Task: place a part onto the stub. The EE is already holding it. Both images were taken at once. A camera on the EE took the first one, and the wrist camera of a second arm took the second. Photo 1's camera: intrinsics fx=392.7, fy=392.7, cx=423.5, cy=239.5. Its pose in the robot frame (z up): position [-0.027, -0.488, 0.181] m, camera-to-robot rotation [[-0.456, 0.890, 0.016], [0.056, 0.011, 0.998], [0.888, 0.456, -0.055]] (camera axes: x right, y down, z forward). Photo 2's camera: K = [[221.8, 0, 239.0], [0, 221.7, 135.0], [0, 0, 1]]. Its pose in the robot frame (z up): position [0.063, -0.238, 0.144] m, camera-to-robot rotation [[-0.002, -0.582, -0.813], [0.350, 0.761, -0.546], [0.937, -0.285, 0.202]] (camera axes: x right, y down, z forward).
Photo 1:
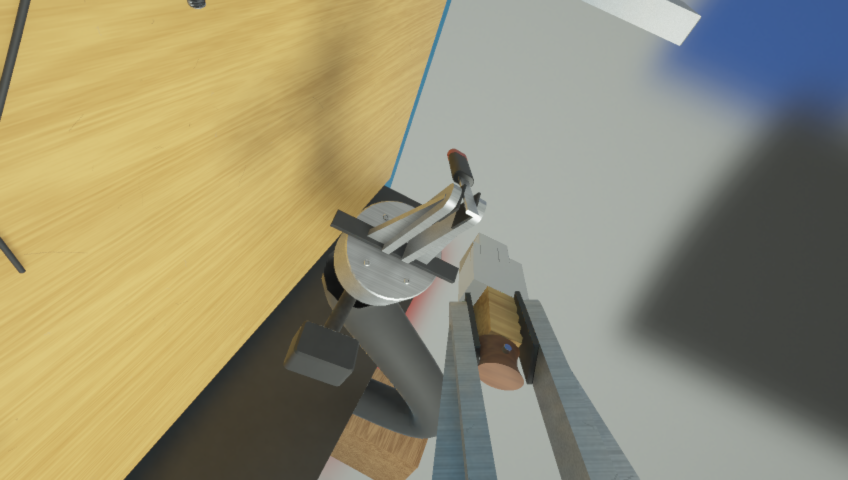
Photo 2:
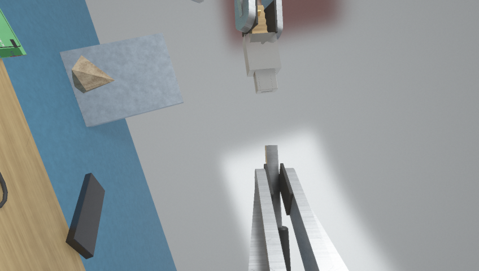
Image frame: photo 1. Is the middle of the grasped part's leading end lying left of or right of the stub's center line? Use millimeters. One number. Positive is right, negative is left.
3
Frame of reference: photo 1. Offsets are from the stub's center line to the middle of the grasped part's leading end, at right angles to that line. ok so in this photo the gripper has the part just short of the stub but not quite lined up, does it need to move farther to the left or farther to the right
farther to the left
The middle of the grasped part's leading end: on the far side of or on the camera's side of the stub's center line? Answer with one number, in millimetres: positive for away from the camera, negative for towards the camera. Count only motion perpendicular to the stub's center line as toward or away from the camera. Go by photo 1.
-3
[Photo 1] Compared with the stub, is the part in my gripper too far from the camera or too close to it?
It's too close to the camera.
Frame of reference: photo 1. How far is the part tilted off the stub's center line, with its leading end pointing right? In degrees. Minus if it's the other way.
6.1
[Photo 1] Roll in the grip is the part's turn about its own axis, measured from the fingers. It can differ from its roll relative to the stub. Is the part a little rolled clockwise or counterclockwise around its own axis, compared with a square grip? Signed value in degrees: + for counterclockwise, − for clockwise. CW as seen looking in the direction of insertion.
-26.6
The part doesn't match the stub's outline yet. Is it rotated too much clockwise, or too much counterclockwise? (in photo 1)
It's rotated too much counterclockwise.
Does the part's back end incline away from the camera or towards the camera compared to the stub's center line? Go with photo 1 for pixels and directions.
Towards
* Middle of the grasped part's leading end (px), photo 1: (488, 245)
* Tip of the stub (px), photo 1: (472, 214)
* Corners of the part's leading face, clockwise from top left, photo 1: (479, 231), (507, 245), (498, 259), (470, 245)
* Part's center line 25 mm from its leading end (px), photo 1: (491, 282)
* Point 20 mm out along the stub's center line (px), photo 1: (478, 235)
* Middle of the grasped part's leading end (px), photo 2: (266, 91)
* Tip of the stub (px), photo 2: (271, 145)
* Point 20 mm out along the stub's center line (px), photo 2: (269, 112)
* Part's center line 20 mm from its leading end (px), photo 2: (262, 61)
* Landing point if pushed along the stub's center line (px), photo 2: (269, 146)
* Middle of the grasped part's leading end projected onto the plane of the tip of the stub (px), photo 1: (477, 208)
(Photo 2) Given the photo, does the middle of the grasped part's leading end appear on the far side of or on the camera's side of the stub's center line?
Far side
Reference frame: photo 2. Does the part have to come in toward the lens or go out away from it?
in
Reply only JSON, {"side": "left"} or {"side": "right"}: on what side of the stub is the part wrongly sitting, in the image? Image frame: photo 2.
{"side": "left"}
